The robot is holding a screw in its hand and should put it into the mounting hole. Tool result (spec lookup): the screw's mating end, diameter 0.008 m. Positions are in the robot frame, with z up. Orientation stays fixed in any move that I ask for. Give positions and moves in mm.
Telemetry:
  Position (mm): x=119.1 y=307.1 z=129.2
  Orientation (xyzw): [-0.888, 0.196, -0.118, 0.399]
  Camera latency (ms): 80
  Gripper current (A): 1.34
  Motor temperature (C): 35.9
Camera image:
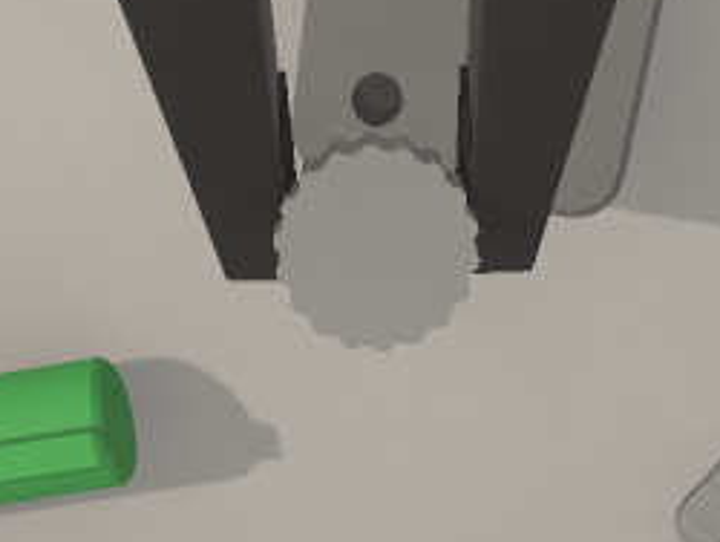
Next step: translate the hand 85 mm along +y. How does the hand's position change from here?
x=0.0 y=85.0 z=0.0
